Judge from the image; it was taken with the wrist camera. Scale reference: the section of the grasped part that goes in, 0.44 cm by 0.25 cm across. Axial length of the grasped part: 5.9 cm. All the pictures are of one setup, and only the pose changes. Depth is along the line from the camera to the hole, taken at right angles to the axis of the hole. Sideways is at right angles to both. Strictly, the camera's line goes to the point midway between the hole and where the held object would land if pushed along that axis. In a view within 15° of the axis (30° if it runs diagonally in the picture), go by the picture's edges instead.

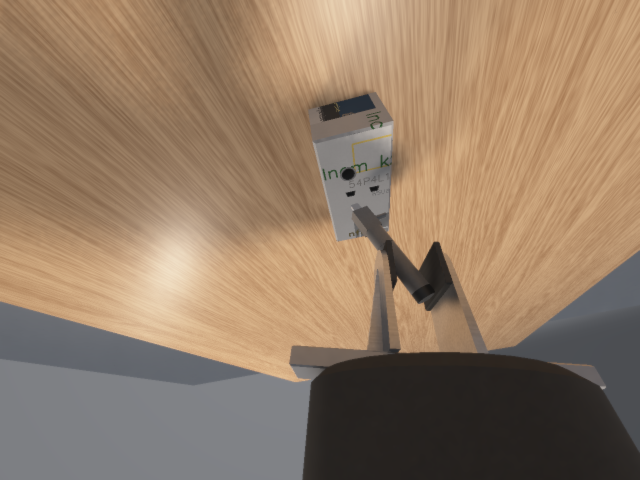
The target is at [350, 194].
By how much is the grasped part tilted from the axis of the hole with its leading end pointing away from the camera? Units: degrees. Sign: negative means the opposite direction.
-8
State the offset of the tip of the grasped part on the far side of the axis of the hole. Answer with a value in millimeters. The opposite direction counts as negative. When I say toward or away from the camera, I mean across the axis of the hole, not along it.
2.0

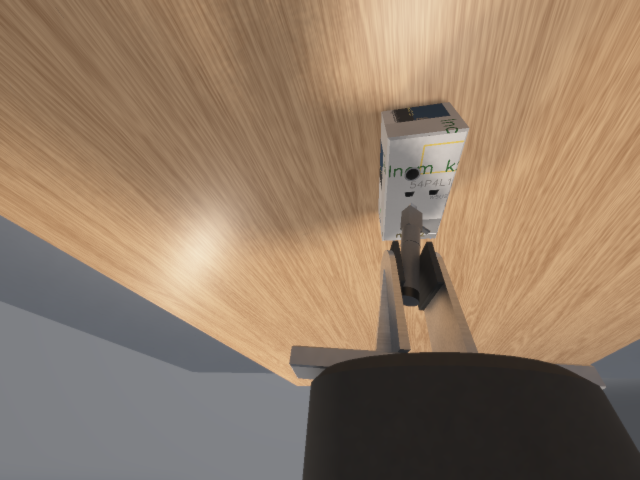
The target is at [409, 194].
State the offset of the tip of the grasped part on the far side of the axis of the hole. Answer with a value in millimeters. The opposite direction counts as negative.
0.1

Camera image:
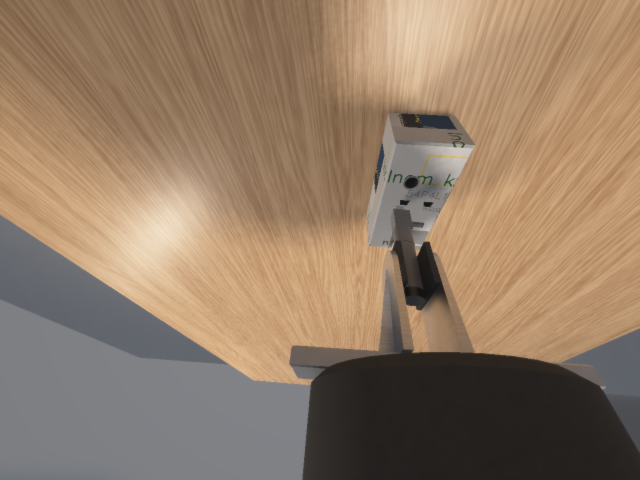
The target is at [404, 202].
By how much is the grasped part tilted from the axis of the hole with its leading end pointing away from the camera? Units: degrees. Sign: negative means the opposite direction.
2

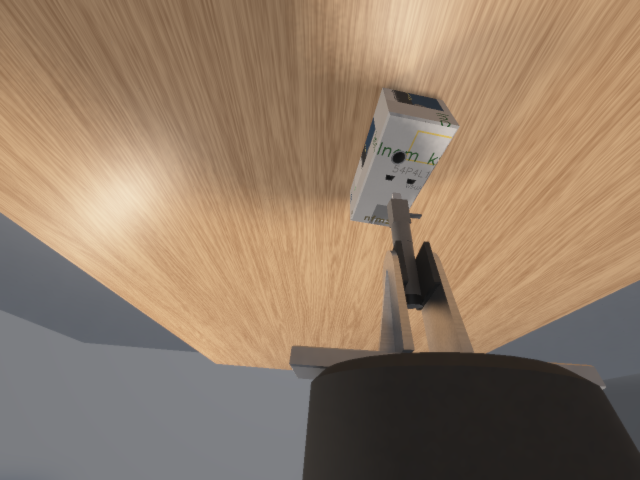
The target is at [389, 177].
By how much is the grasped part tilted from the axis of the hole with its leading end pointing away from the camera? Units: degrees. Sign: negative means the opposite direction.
-11
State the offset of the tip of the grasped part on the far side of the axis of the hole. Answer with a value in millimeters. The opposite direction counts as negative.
-3.0

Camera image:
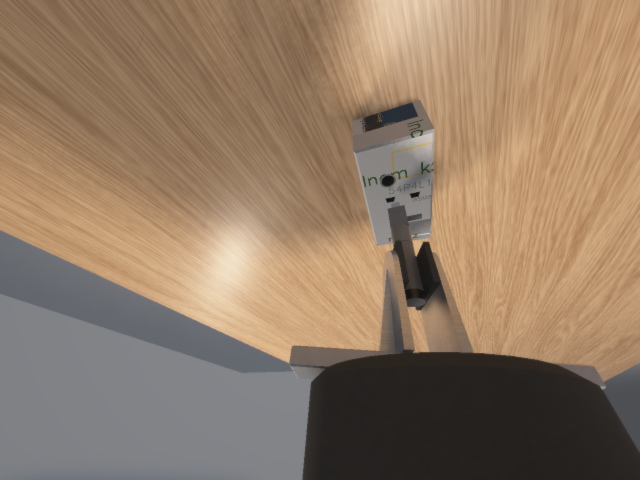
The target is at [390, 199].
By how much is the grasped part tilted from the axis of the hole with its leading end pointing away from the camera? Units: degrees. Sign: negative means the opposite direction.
0

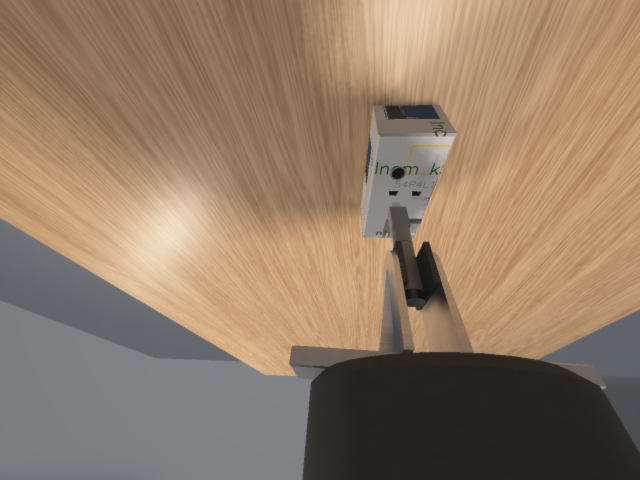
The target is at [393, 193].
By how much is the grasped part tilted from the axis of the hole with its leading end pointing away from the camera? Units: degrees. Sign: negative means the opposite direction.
0
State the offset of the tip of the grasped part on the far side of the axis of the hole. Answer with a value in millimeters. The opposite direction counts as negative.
0.0

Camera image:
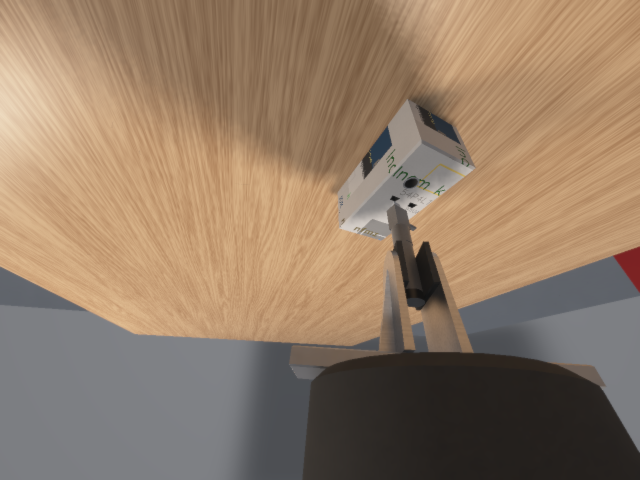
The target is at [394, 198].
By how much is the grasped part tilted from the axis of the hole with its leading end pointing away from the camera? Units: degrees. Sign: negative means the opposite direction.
9
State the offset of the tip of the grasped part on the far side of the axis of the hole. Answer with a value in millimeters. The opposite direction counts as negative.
-1.3

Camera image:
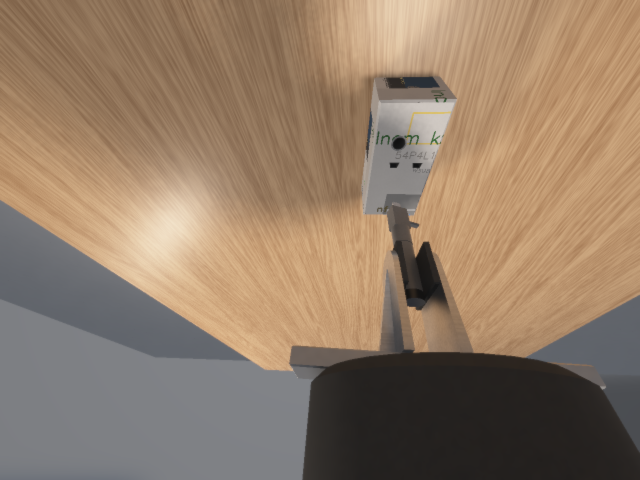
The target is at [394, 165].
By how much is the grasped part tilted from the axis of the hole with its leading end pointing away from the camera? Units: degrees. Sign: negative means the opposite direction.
0
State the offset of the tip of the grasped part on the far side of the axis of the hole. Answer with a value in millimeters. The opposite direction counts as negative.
8.6
